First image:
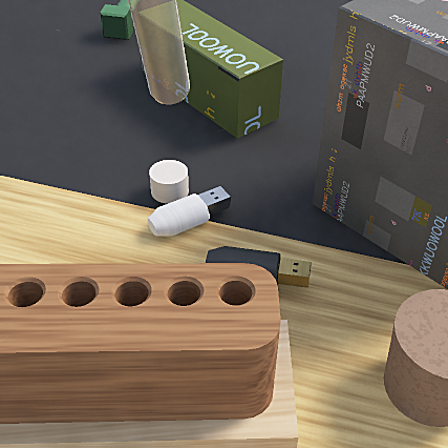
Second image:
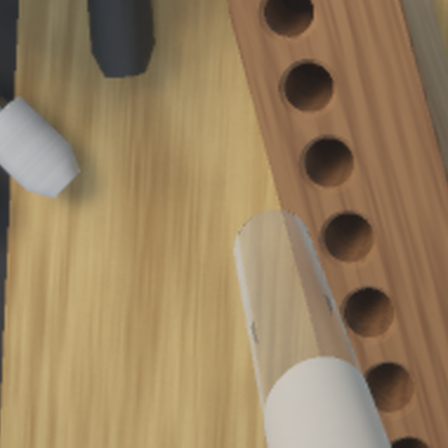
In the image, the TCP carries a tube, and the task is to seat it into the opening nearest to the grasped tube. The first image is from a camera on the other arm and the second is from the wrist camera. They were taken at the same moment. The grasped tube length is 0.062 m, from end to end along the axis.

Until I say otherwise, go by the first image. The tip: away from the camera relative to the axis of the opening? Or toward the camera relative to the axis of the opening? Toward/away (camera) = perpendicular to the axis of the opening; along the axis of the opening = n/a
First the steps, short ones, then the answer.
The first image: tip at (170, 90), opening at (183, 291)
The second image: tip at (271, 243), opening at (308, 88)
Let g be the gap along the axis, d the offset away from the first image's camera, and s the offset to the right in the first image
s ≈ -0.5 mm
In the first image it looks 43.8 mm out along the axis: 0.66 g + 0.75 d = 43.8
In the second image it looks 1.2 mm across the axis (right is positive): -0.8 d - 0.6 s = 1.2
Solving: g = 67.6 mm, d = -1.1 mm
Answer: Toward
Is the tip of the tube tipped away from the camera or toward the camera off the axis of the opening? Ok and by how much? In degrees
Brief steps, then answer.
If it were straight, the tube would be seen about 58° from end-on
It's seen about 45° from end-on
Its tail end leans 58 - 45 = 13° toward the camera, so its tip points away from the camera
Answer: 13° away
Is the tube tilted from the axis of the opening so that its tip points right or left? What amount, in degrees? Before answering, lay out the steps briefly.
Tip at (170, 90)
20 mm back along its center line: (155, 16)
If it were straight, that would be at (165, 2)
The difference has a component of 10.3 px left
At about 5.17 px/mm, that's 10.3 / 5.17 = 2.0 mm
Its tail end leans asin(2.0 / 20) = 6° that way, so its tip points right
Answer: 6° right
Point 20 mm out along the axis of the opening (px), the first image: (181, 242)
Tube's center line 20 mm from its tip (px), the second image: (297, 338)
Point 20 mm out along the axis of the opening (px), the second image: (299, 119)
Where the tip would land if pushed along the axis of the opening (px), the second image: (315, 89)
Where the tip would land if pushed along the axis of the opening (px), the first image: (182, 294)
